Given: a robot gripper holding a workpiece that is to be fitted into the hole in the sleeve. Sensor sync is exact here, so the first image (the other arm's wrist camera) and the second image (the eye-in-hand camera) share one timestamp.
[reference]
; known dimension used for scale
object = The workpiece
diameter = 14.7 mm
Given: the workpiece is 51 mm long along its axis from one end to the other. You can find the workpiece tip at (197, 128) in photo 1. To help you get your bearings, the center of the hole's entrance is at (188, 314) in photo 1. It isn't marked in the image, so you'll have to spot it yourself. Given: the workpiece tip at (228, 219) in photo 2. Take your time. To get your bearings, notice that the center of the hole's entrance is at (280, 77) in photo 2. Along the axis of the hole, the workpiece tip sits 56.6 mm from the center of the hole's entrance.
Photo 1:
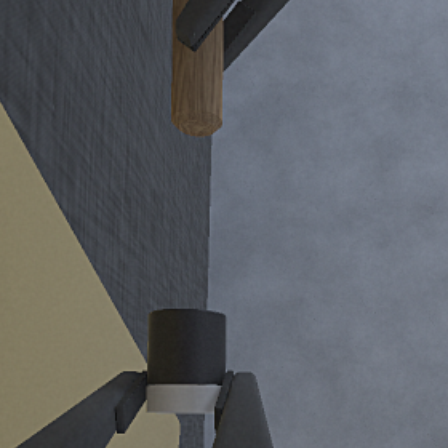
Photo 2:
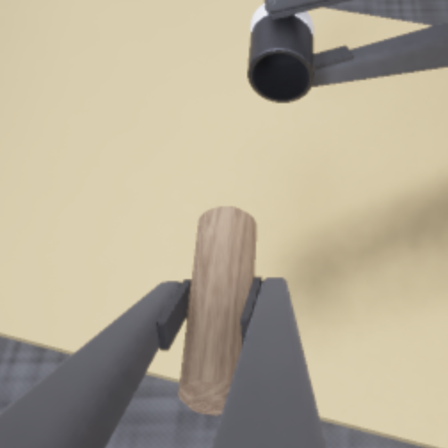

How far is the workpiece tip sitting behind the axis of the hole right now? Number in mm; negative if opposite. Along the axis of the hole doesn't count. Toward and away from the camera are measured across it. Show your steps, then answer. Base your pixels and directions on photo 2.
Photo 2: leading end at (228, 219), hole at (280, 77)
Photo 1: leading end at (197, 128), hole at (188, 314)
Let g be the gap along the axis, d the offset away from photo 2's camera, and s the offset to the right in photo 2
s ≈ -11.9 mm
In photo 2 it looks 35.8 mm out along the axis: 0.61 g + 0.79 d + 0.04 s = 35.8
In photo 1 it looks 54.0 mm out along the axis: 0.99 g - 0.05 d + 0.15 s = 54.0
Solving: g = 56.5 mm, d = 2.3 mm
Final answer: +2.3

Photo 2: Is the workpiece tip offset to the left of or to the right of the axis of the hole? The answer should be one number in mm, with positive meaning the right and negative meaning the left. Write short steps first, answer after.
Leading end at (228, 219), hole at (280, 77)
Gap along the axis ≈ 56.6 mm
Pushed straight in, it lands at (241, 79)
Its miss has a component of 39.6 px to the left
Scale that way ≈ 3.32 px/mm
Offset = 39.6 / 3.32 = 11.9 mm
Final answer: -11.9
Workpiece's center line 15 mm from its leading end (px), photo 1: (197, 78)
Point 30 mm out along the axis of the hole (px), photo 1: (190, 203)
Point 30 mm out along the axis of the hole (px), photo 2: (278, 145)
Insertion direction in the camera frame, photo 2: [-0.05, -0.80, 0.60]
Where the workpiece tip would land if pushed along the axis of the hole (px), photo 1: (193, 321)

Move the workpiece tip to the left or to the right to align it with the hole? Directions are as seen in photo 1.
Left

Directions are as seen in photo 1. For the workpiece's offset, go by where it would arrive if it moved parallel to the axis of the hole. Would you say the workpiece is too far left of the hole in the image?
No

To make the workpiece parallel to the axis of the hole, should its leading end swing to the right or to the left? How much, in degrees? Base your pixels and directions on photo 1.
1° left
